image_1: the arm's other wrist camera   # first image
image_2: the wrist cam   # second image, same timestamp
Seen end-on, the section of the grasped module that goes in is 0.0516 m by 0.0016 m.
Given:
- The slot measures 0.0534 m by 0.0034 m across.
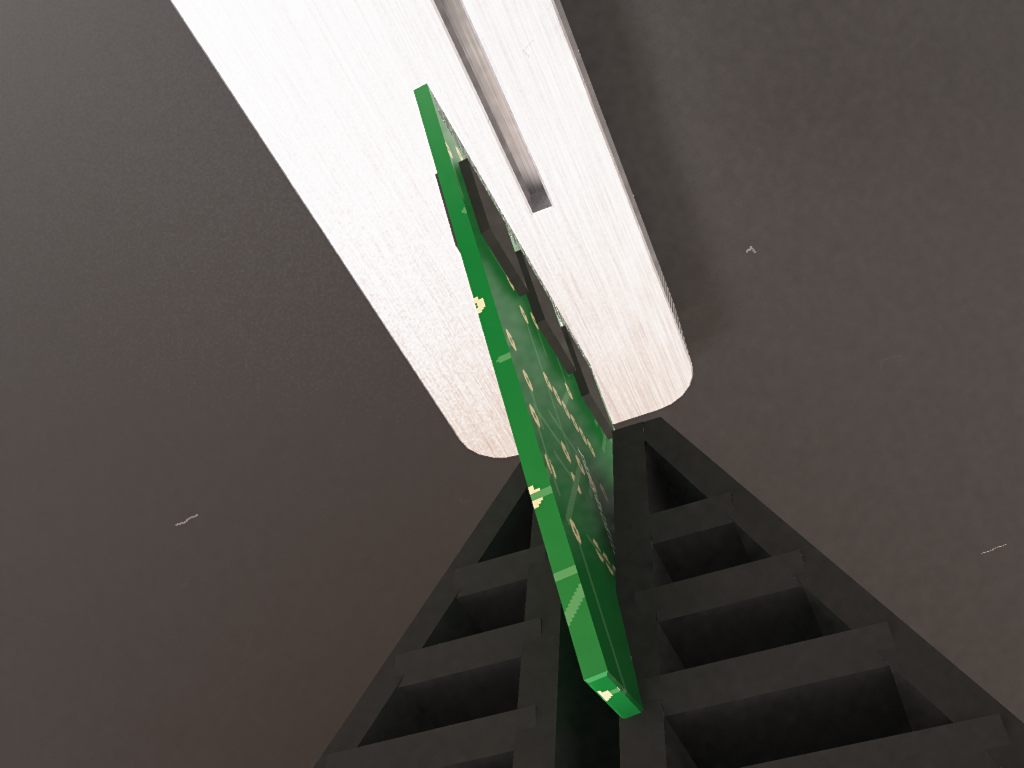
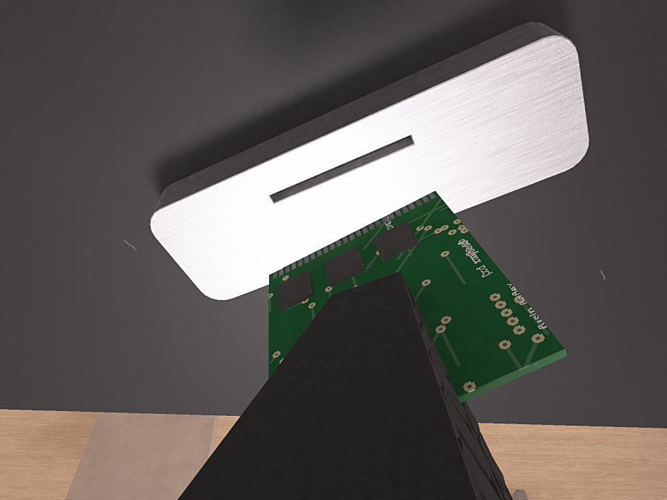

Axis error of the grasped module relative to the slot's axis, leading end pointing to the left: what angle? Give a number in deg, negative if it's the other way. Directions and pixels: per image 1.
+7.9
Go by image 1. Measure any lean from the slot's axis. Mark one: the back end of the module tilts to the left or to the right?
right
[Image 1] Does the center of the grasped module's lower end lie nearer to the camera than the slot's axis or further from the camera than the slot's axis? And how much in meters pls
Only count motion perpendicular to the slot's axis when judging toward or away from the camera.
Further, 0.0010 m
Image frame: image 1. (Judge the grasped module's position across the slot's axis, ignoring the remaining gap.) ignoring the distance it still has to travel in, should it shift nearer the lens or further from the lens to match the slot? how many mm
nearer the lens, 1.0 mm
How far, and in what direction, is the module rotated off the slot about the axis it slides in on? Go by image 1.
2.0 degrees counterclockwise
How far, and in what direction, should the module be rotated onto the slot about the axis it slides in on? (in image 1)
2.0 degrees clockwise
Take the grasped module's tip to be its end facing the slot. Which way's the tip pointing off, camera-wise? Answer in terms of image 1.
Toward the camera.
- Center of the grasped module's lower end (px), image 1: [515, 247]
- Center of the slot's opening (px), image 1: [480, 75]
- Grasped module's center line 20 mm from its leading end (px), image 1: [556, 366]
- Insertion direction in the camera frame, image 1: [-0.08, -0.69, 0.72]
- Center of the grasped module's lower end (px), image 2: [351, 235]
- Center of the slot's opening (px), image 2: [339, 170]
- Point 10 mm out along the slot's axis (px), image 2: [341, 184]
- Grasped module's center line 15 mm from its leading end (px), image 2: [359, 262]
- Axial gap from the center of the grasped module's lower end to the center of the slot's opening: 0.0418 m
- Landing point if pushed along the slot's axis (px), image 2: [342, 165]
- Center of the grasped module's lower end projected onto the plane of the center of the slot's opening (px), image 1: [493, 80]
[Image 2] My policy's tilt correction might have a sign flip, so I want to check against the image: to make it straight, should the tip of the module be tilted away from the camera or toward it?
The tip should be tilted toward the camera.
